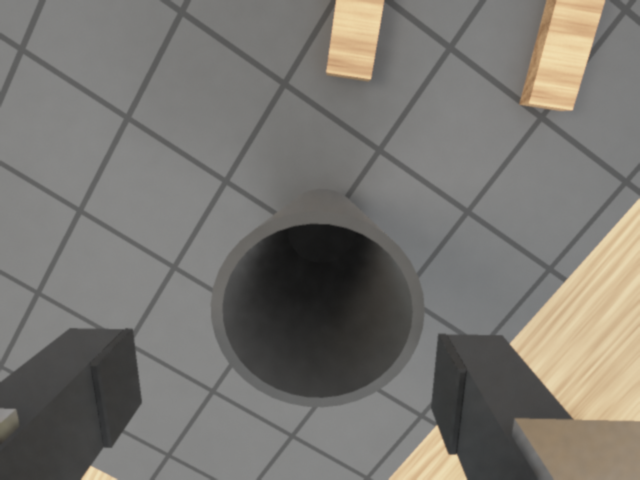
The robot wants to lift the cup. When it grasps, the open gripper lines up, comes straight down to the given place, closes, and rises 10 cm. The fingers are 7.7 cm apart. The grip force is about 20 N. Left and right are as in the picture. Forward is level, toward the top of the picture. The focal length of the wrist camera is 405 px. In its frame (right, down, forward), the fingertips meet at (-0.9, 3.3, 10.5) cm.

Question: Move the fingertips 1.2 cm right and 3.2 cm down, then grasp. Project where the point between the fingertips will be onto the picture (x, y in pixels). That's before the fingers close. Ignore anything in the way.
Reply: (330, 313)

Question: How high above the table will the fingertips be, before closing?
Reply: 9.3 cm

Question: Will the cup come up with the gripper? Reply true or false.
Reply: true

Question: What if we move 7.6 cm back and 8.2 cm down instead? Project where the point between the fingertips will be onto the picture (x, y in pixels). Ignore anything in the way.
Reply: (304, 408)

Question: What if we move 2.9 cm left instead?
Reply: (173, 367)
